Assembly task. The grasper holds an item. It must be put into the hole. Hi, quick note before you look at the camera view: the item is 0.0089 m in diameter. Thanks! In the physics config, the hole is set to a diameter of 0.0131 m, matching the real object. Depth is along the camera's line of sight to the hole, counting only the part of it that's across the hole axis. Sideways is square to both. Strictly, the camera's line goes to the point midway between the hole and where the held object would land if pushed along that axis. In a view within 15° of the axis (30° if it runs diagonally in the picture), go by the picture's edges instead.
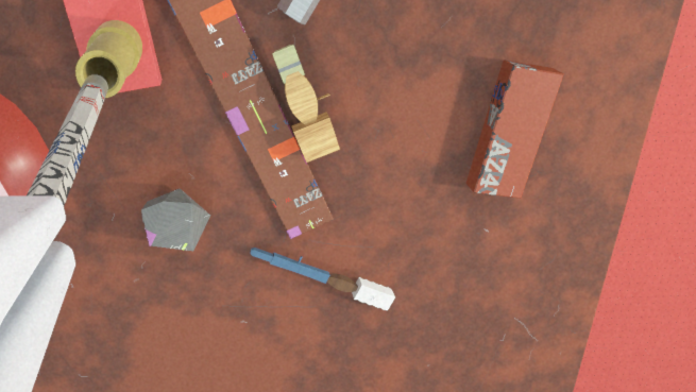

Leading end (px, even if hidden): (96, 86)
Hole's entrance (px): (100, 74)
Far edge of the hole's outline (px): (91, 88)
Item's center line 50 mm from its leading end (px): (77, 127)
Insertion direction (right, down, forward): [-0.11, -0.49, 0.87]
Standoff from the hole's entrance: 9.9 mm
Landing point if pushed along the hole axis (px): (100, 79)
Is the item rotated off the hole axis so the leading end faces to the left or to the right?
Left
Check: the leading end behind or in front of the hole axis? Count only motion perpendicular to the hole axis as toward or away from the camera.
Behind
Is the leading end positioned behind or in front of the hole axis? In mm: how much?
Behind, 1.7 mm
